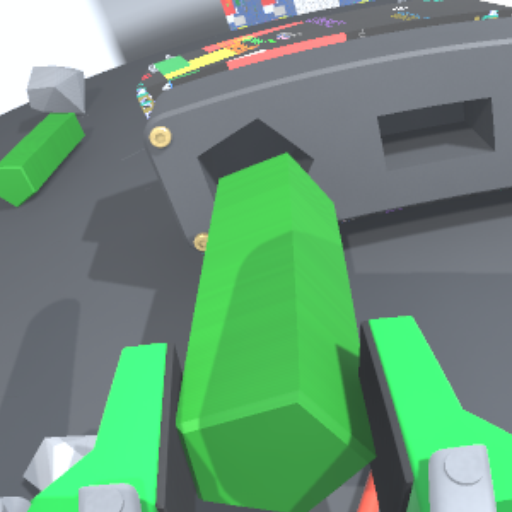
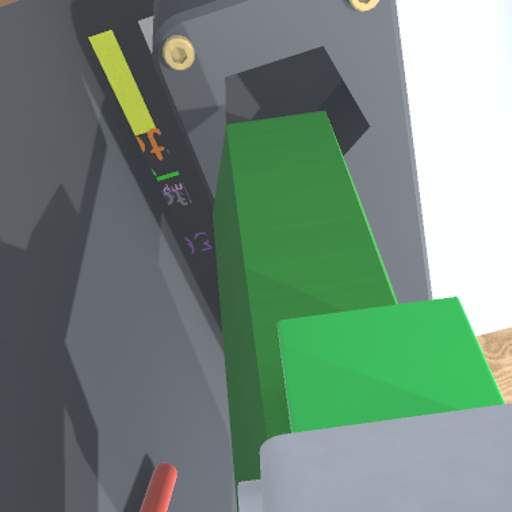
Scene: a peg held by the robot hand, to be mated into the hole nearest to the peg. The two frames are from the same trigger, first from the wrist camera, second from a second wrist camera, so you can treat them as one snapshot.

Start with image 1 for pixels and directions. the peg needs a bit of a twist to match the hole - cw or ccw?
ccw
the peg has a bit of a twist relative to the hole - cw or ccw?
cw
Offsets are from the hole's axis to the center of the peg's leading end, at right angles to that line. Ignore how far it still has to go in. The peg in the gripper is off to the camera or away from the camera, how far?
Away from the camera, 4 mm.
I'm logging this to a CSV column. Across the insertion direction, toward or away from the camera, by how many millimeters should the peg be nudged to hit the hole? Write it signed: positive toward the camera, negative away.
4
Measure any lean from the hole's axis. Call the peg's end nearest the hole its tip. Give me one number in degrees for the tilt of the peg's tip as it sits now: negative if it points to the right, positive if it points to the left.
-4°
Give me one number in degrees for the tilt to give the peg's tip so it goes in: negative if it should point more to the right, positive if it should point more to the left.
+4°
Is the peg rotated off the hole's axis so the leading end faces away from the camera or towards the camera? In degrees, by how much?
Away, 1 degree
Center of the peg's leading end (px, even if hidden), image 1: (272, 204)
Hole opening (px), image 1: (255, 174)
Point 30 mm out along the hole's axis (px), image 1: (261, 228)
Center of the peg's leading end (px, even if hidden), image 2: (282, 178)
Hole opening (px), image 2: (291, 126)
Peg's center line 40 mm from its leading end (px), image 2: (311, 307)
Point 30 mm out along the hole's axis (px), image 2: (310, 214)
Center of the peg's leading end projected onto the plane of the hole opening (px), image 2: (275, 144)
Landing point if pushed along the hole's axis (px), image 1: (269, 184)
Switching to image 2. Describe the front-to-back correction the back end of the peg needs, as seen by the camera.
Leaning away from the camera
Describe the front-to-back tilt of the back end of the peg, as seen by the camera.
Leaning toward the camera
